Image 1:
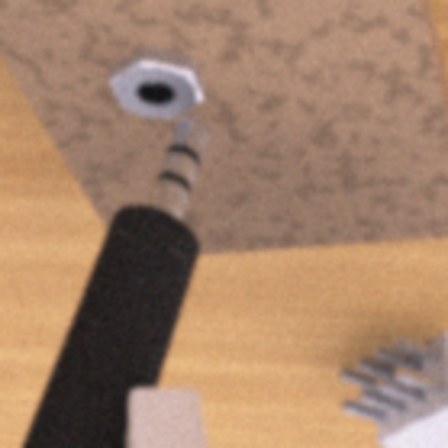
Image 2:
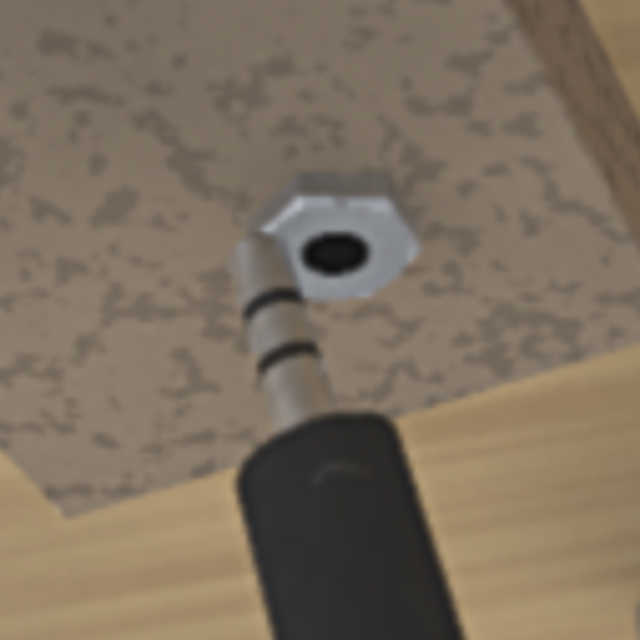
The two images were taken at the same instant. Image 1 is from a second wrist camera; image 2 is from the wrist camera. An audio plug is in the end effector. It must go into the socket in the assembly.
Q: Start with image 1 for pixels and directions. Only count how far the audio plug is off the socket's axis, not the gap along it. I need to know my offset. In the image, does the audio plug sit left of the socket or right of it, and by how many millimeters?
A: Right of it, 4.3 mm
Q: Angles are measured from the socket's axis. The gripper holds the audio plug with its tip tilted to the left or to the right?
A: The tip is tilted to the right.
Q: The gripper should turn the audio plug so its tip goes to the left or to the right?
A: So the tip goes to the left.
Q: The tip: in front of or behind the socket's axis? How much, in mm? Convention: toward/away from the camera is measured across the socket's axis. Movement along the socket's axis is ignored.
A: 3.1 mm behind
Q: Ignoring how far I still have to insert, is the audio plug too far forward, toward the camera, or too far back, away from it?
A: It's too far back.
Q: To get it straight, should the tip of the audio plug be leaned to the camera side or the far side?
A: Lean it 5° to the camera side.
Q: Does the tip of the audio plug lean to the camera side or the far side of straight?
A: It leans to the far side, by 5°.
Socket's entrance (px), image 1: (155, 93)
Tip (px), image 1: (195, 125)
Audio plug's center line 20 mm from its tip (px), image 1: (136, 290)
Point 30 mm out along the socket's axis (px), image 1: (134, 388)
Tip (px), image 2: (255, 246)
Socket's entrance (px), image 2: (335, 253)
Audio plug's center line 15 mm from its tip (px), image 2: (323, 478)
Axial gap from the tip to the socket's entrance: 1.4 mm
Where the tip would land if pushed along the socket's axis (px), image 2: (256, 226)
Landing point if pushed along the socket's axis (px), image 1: (195, 113)
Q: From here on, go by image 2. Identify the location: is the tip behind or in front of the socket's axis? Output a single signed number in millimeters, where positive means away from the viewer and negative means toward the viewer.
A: -2.7
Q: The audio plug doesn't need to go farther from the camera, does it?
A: Yes, it does.
